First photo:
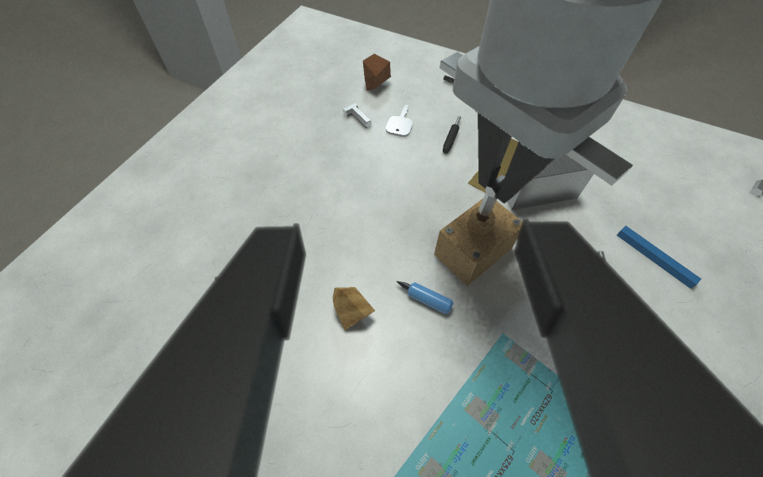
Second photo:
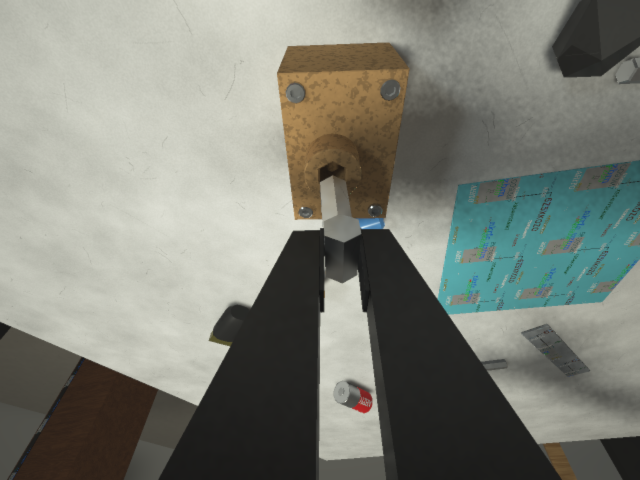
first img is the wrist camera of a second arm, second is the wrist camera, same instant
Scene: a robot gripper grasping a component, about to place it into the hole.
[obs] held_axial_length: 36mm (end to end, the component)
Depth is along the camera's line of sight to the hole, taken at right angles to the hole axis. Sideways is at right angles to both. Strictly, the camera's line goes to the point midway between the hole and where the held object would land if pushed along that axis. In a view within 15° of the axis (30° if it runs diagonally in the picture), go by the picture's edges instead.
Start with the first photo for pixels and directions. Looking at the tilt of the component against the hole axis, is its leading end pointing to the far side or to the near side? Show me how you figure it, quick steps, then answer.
If it were straight, the component would be seen about 39° from end-on
It's seen about 35° from end-on
Its back end leans 39 - 35 = 4° to the near side, so its leading end points to the far side
=> far side
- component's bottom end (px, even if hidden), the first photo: [484, 211]
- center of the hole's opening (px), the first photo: [482, 216]
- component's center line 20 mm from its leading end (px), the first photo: [490, 197]
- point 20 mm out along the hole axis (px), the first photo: [488, 201]
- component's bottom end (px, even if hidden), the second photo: [332, 186]
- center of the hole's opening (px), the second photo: [332, 176]
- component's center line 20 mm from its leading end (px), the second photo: [337, 227]
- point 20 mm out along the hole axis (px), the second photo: [334, 211]
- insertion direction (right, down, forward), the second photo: [0.01, -0.70, 0.72]
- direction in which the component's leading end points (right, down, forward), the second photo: [-0.04, -0.72, 0.69]
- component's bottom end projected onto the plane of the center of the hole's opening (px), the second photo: [332, 176]
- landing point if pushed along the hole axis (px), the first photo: [482, 216]
